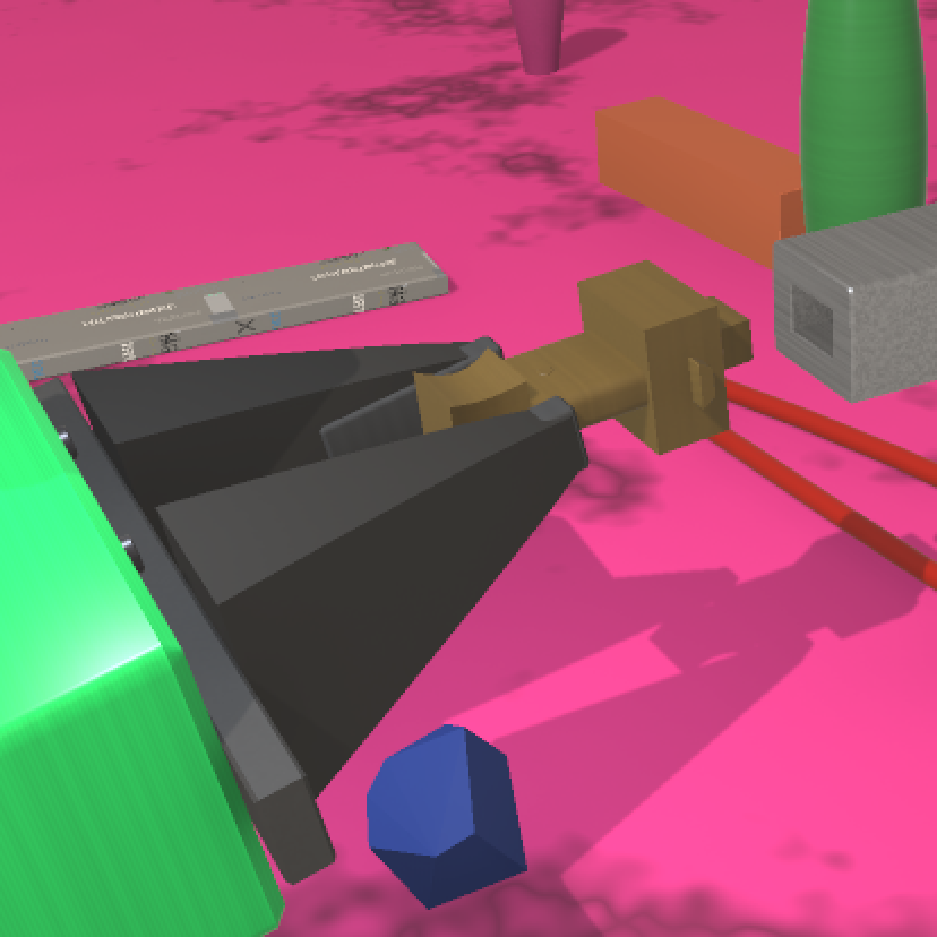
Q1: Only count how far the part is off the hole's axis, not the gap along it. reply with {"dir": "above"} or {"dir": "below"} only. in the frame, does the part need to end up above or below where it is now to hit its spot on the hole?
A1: {"dir": "below"}
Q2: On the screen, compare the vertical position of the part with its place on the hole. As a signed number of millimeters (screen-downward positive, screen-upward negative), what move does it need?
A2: +2 mm
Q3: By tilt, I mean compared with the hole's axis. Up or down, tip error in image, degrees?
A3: Up 4°
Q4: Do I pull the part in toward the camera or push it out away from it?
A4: Pull it in toward the camera, 3 mm.
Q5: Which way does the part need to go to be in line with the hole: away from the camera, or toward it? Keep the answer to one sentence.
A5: It needs to go toward the camera.
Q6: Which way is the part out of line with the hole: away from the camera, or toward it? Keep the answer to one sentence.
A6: It is out of line away from the camera.
